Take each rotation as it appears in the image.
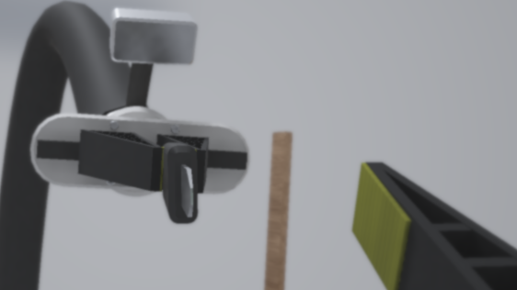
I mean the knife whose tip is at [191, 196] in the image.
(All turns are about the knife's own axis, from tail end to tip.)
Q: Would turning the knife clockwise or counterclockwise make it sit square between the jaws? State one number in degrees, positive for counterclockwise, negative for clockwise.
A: -5
